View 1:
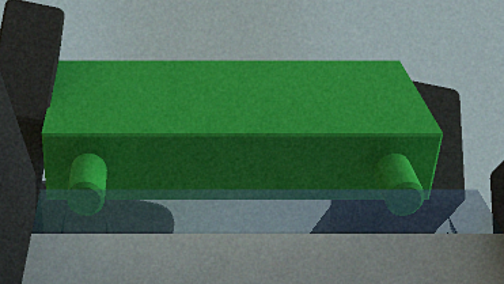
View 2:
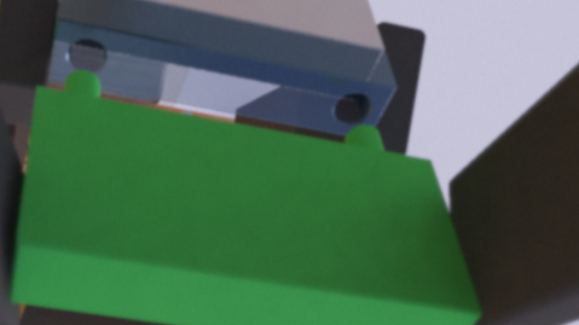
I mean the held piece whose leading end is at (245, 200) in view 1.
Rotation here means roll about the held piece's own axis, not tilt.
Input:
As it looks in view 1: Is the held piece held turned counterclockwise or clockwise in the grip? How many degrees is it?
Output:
12 degrees counterclockwise
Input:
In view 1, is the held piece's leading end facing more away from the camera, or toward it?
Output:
toward
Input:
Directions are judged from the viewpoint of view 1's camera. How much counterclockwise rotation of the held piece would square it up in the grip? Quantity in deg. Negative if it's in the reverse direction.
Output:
-12
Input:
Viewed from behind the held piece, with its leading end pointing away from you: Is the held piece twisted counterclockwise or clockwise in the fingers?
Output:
clockwise
